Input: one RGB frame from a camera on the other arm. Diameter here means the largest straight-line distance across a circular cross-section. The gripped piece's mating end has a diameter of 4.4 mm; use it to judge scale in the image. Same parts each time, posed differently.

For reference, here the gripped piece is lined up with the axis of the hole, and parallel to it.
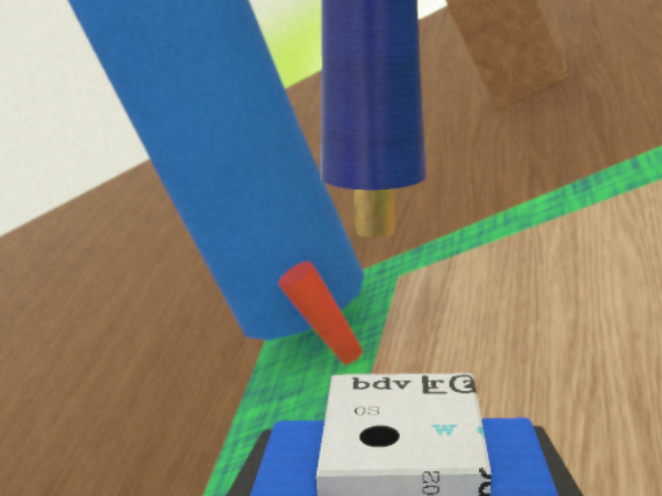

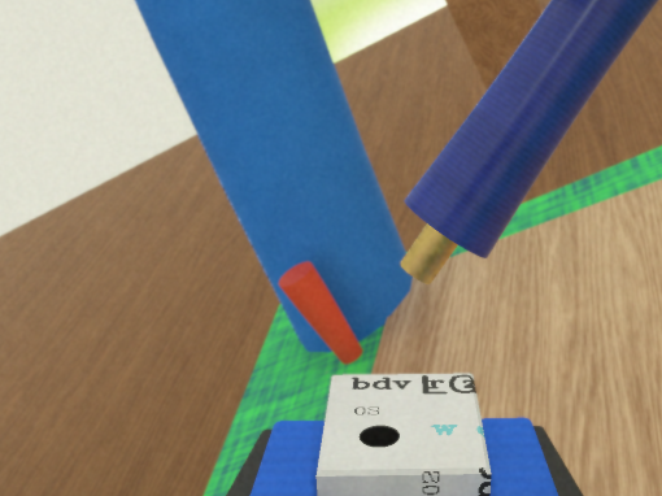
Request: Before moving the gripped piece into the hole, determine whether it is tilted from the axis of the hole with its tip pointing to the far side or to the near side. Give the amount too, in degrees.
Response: 6.4° to the near side
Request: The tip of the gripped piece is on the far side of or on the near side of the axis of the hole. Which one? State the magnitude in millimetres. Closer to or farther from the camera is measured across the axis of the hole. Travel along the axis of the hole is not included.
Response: 0.8 mm to the far side
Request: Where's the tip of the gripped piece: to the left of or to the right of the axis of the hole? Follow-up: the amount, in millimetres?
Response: 4.6 mm right
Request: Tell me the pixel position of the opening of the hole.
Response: [379, 436]
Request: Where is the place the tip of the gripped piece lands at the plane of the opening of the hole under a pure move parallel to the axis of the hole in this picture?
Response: [415, 432]
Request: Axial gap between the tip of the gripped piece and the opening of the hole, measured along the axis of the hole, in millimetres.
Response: 21.8 mm

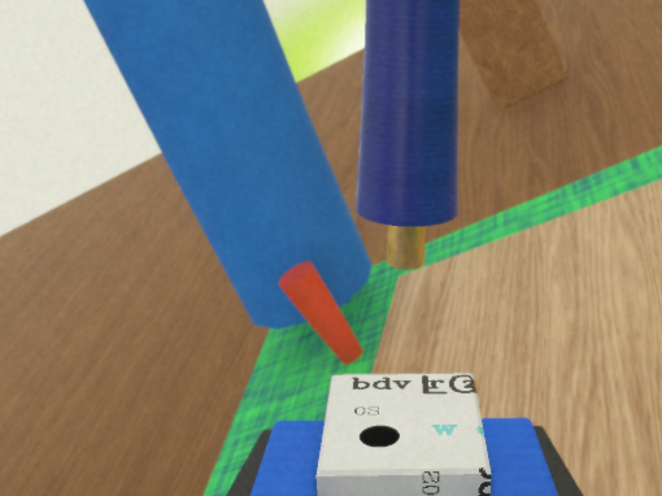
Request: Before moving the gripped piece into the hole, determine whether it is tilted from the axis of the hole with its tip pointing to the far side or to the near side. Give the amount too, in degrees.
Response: 1.4° to the far side
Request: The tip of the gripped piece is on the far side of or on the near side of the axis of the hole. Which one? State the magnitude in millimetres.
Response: 0.7 mm to the far side
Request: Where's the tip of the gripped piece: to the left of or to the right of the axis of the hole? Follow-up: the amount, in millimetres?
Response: 3.5 mm right
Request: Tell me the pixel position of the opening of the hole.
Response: [379, 436]
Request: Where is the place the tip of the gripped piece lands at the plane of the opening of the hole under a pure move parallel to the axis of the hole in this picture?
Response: [406, 432]
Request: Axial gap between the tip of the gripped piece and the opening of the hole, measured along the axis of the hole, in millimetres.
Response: 23.2 mm

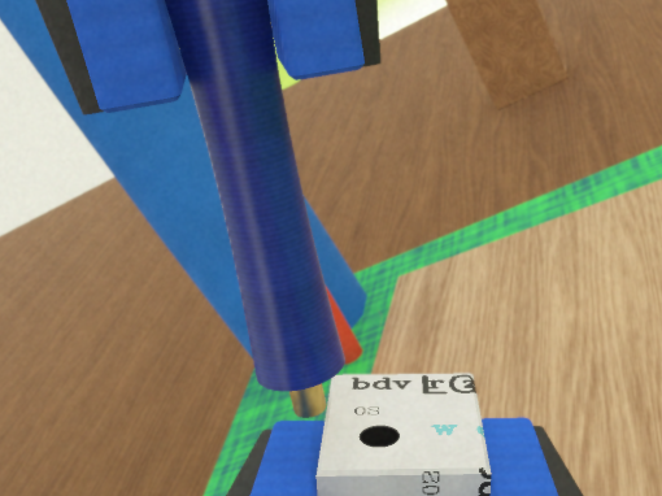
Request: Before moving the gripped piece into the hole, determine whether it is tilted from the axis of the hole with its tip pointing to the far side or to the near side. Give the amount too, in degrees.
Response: 0.9° to the far side
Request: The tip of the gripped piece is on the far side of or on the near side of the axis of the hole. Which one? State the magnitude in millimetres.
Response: 6.9 mm to the far side
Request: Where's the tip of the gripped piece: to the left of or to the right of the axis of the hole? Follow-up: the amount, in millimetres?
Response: 8.8 mm left
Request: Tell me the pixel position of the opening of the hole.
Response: [379, 436]
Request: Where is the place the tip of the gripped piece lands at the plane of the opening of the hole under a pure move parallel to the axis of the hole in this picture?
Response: [310, 412]
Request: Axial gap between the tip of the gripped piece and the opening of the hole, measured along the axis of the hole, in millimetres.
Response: 0.4 mm

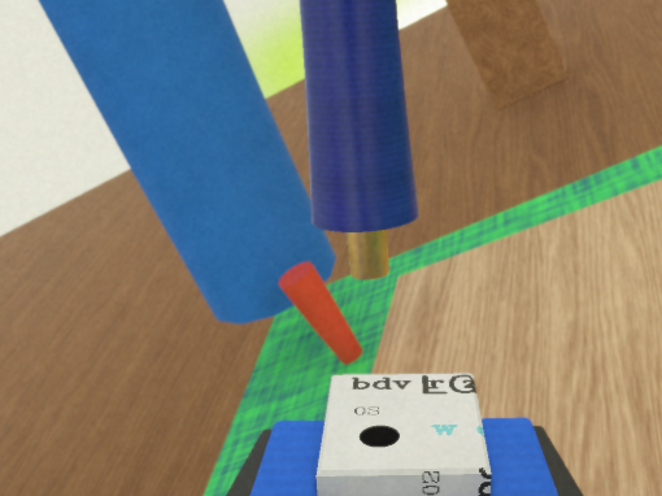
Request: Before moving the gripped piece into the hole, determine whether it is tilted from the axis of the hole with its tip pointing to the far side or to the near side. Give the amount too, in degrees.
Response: 2.3° to the near side
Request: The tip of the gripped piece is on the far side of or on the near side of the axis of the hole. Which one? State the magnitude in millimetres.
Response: 3.2 mm to the near side
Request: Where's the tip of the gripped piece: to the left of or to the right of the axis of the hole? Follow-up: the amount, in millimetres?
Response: 0.7 mm left
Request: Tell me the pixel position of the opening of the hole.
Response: [379, 436]
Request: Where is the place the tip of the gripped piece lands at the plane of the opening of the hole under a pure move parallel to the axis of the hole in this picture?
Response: [374, 450]
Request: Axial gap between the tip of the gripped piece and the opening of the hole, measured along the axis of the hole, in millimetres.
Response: 23.5 mm

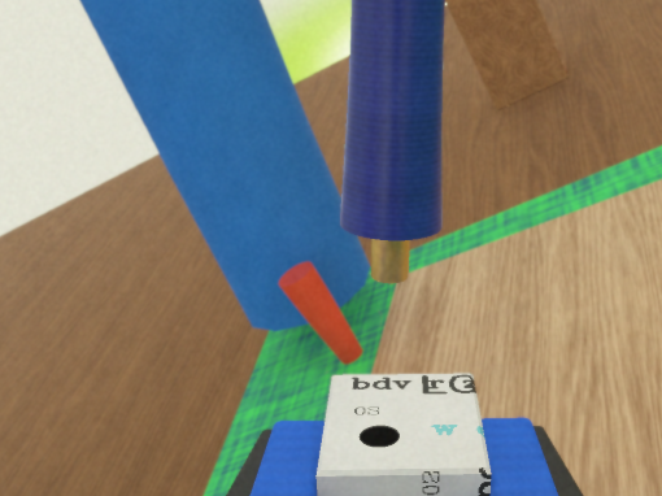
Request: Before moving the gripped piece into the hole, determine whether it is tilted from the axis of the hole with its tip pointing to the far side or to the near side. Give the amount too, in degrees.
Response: 0.4° to the far side
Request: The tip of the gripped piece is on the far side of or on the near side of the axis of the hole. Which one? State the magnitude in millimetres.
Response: 0.4 mm to the far side
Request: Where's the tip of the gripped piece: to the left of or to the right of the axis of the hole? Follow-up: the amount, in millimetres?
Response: 1.6 mm right
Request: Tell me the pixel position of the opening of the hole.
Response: [379, 436]
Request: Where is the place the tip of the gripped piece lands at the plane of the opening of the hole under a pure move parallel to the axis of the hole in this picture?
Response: [392, 434]
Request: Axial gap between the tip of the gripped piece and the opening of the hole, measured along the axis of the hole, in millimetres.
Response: 21.6 mm

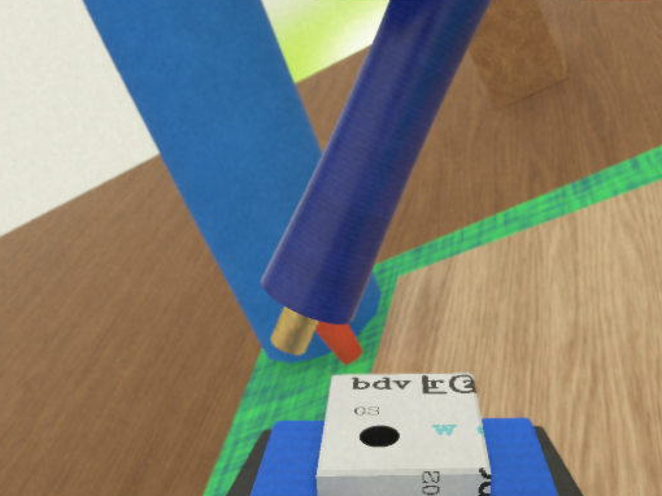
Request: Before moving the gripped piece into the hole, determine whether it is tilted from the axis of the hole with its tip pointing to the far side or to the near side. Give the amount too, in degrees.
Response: 2.2° to the near side
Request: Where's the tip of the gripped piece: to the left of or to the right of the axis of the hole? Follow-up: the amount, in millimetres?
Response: 10.7 mm left
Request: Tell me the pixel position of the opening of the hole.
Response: [379, 436]
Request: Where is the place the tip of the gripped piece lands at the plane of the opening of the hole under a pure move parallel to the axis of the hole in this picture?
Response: [294, 439]
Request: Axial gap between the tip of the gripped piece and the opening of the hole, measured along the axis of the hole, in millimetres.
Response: 13.3 mm

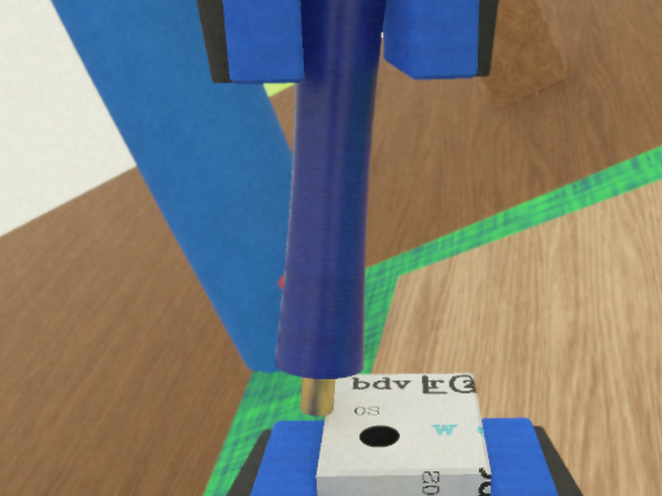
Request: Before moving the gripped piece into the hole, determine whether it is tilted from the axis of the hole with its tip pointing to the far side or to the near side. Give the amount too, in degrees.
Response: 8.9° to the near side
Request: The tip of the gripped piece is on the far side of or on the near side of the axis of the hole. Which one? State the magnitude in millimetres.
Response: 6.3 mm to the far side
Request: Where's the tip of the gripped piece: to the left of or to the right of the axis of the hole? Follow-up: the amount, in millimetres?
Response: 8.0 mm left
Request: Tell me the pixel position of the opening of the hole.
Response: [379, 436]
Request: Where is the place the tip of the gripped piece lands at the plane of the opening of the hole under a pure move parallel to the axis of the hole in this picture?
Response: [317, 413]
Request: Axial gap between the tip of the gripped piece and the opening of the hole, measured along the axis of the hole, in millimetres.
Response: 0.5 mm
